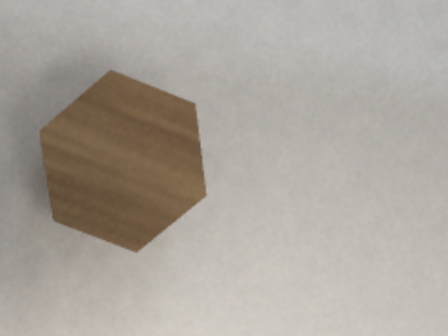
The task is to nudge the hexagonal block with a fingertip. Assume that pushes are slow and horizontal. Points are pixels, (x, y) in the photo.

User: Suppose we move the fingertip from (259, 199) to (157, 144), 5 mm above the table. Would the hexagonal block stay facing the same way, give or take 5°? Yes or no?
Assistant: No
